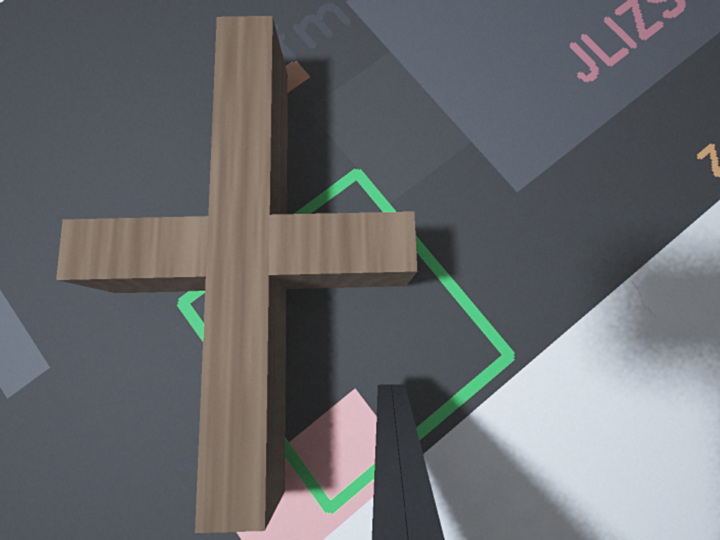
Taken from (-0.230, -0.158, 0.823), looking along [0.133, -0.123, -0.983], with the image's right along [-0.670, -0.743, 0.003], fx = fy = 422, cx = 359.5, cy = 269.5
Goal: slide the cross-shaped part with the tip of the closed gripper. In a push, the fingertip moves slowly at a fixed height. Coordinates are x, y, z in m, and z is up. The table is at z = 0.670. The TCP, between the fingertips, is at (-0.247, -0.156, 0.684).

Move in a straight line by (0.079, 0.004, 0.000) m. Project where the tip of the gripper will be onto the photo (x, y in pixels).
(224, 223)

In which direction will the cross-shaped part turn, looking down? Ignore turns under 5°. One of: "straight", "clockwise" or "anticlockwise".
straight
